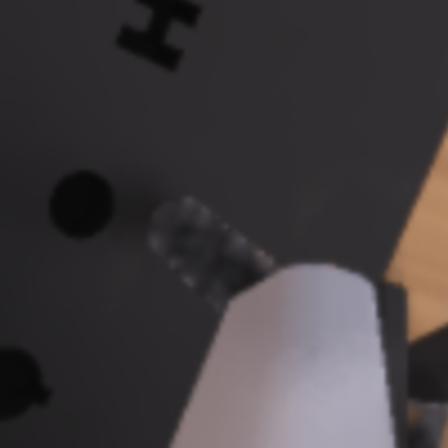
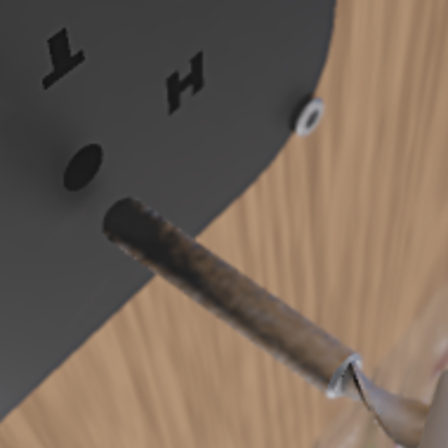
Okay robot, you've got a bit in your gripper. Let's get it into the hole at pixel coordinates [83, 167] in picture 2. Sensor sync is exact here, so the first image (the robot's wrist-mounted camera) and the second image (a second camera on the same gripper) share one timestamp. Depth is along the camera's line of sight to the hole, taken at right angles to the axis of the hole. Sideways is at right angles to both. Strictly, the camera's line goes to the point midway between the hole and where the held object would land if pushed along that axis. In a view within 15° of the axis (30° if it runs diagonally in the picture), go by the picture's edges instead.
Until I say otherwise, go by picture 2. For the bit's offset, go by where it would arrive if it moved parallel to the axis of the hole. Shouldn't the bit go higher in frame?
Yes

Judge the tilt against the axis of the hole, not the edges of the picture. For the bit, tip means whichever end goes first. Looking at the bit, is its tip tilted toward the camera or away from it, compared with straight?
away

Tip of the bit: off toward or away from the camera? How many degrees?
Away, 9°

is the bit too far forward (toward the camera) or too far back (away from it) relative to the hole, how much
too far back, 6.0 mm

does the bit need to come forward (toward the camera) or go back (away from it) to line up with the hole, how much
forward, 6.0 mm
